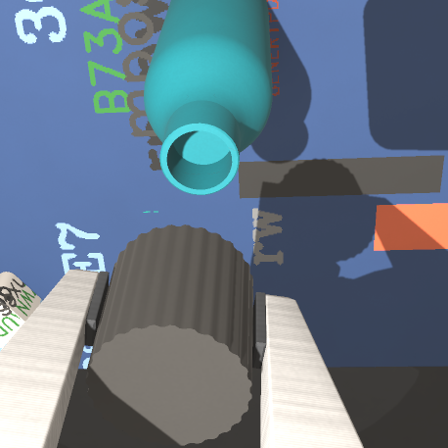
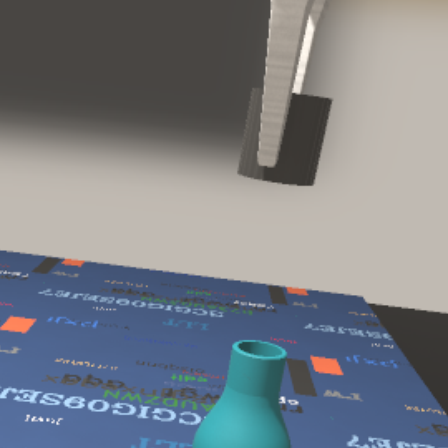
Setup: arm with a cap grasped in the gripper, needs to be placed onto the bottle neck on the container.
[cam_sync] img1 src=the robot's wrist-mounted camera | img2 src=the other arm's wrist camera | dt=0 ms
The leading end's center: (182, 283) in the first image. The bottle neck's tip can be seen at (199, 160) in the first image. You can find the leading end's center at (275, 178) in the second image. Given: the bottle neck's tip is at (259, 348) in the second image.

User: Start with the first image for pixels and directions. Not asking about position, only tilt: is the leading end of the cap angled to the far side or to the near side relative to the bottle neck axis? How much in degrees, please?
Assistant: 1.5 degrees to the near side
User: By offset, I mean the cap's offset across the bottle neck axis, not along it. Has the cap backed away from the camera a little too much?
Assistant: No
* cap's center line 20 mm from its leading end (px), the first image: (173, 348)
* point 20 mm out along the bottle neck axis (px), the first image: (194, 194)
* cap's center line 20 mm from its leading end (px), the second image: (286, 123)
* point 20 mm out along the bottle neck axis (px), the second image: (268, 302)
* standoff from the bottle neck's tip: 68.3 mm
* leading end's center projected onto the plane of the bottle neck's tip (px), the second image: (246, 346)
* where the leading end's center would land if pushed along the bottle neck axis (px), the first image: (201, 142)
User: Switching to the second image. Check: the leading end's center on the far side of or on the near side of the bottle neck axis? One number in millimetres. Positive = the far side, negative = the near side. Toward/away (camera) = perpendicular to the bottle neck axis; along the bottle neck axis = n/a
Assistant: 0.5
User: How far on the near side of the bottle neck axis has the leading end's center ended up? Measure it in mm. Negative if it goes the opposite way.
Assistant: -0.5
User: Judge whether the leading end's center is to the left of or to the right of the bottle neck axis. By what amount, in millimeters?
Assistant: 5.7 mm left
